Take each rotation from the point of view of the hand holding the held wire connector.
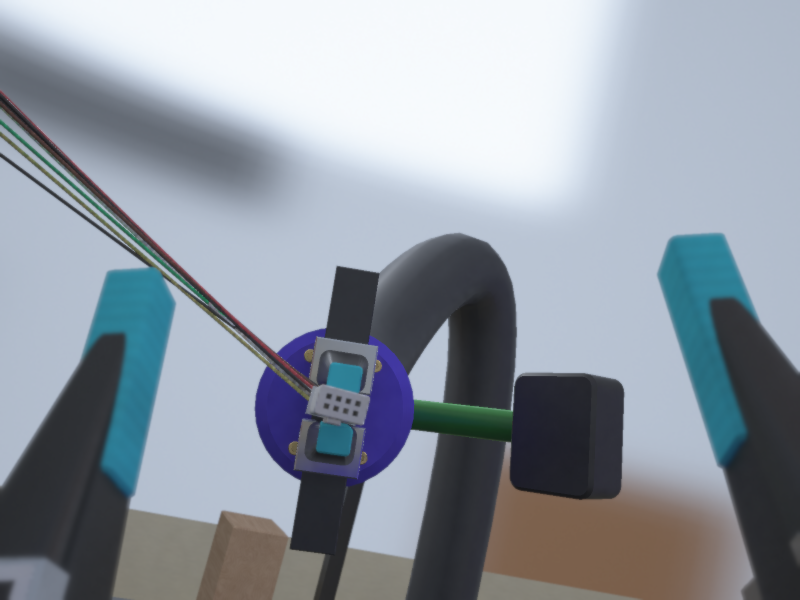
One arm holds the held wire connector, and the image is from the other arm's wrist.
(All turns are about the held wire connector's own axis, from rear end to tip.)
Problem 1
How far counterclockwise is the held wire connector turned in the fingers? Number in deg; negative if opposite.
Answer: +6

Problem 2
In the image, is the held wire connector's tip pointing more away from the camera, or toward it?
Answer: toward
